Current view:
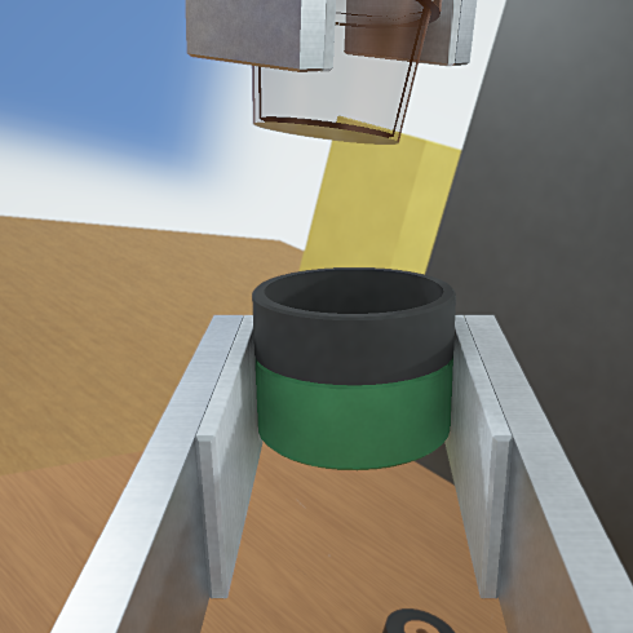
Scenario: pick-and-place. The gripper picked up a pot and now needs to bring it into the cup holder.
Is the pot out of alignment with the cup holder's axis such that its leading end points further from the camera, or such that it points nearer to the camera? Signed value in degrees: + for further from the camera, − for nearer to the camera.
-7.9

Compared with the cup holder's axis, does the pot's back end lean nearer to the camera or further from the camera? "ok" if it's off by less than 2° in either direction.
Further

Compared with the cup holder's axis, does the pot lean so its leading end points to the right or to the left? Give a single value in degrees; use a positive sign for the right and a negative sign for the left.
-7.2

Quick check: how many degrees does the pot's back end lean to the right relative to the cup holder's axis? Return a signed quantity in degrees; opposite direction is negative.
+7.2

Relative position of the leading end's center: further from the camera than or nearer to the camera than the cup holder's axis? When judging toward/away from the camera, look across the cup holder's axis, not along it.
Further

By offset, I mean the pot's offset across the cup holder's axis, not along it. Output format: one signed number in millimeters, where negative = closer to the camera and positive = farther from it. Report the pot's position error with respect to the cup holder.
14.7
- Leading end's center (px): (326, 134)
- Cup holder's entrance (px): (353, 289)
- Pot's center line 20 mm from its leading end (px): (340, 7)
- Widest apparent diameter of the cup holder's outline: 179 px
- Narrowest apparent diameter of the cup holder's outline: 45 px
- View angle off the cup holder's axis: 75.7°
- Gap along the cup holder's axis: 22.9 mm
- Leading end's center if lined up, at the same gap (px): (353, 139)
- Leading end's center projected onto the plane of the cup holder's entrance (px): (328, 268)
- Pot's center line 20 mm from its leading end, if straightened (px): (324, 3)
